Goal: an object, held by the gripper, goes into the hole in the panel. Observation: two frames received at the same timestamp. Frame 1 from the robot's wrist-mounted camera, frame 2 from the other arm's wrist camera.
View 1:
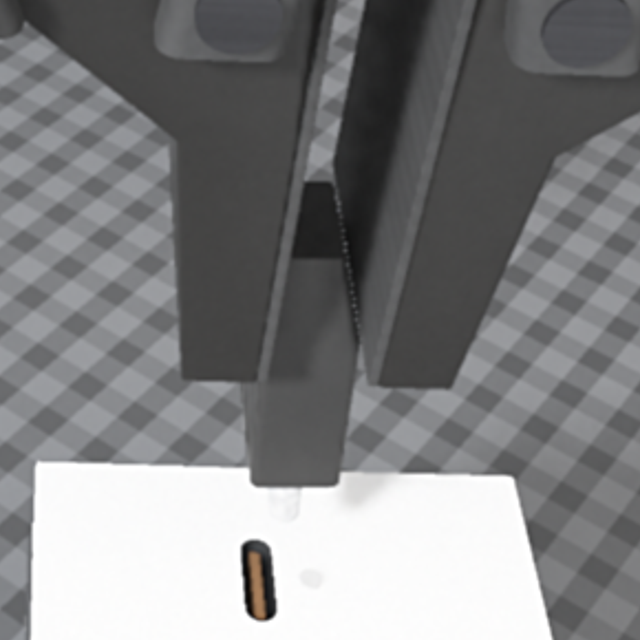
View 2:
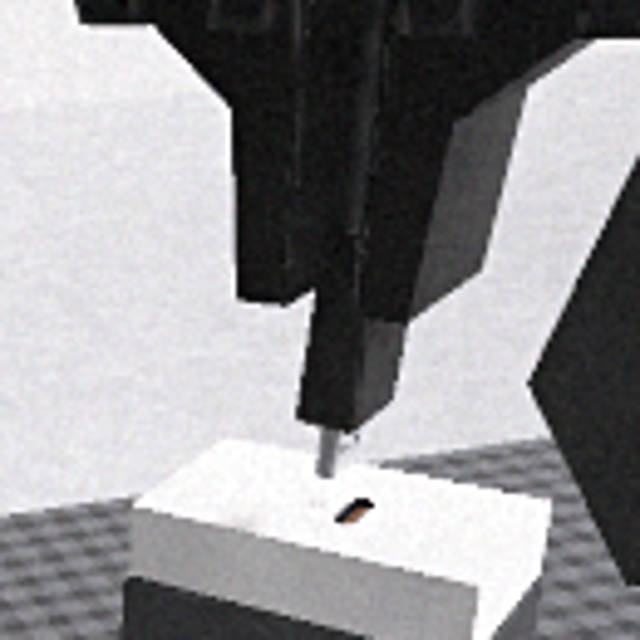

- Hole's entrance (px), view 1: (258, 579)
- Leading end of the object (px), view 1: (281, 485)
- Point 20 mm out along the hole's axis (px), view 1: (292, 414)
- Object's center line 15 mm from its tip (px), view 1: (295, 354)
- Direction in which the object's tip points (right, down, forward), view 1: [0.02, 0.69, 0.72]
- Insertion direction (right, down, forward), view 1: [-0.04, 0.69, 0.72]
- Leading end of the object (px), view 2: (334, 467)
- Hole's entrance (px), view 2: (353, 511)
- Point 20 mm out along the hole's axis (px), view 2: (371, 351)
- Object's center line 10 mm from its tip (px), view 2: (348, 387)
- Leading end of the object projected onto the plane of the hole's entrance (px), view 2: (329, 521)
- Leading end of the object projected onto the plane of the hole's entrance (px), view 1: (269, 538)
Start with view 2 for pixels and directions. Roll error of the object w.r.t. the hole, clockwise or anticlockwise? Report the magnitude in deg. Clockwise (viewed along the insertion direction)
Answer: 0°
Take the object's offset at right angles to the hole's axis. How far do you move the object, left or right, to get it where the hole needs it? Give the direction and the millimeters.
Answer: 3 mm right
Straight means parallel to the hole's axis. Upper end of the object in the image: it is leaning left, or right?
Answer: right
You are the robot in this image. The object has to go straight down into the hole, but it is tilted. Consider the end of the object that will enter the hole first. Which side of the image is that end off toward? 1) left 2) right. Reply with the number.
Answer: 1
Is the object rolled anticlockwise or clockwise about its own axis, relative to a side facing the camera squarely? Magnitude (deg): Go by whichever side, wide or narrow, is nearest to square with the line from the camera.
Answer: Can't tell exactly from this view: probably between 33° clockwise and 2° clockwise. I'd look again from closer, or from another side.
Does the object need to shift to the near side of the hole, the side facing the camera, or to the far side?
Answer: far
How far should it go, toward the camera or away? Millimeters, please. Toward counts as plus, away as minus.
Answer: -4 mm
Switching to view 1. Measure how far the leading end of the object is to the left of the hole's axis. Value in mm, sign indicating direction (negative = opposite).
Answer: 0
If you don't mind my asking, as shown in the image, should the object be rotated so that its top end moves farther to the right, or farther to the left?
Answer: Its top end should move 4° farther to the right.
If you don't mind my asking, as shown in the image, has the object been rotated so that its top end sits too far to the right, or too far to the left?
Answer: Its top end sits 4° too far to the left.
